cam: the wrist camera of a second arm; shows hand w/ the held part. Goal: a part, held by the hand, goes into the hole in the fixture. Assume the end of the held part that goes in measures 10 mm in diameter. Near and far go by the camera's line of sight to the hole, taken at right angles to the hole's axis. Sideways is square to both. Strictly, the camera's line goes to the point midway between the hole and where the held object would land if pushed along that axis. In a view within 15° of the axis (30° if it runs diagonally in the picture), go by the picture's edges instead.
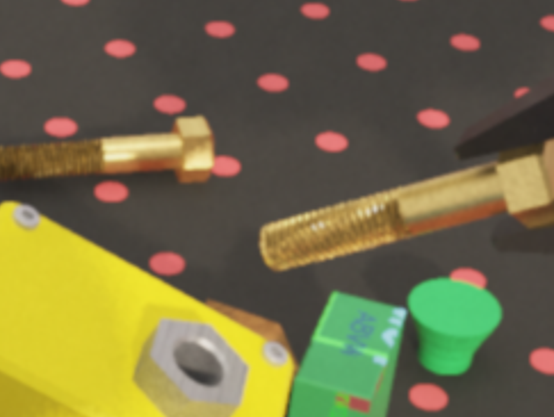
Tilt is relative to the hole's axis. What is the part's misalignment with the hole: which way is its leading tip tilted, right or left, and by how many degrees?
Left, 33 degrees
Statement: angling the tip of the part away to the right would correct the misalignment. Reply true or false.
true
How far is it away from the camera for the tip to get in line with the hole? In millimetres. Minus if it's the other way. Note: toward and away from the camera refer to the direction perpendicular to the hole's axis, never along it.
-38.4
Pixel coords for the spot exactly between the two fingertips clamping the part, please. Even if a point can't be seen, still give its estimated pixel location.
(478, 191)
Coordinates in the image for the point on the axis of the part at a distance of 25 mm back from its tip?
(380, 219)
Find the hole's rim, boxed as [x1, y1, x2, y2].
[175, 338, 226, 384]
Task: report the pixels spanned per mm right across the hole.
5.3
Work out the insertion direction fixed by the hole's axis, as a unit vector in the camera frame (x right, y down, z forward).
[-0.45, 0.64, 0.62]
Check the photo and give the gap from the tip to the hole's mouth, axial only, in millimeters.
4.6
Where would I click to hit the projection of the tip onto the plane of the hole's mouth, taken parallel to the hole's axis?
(260, 262)
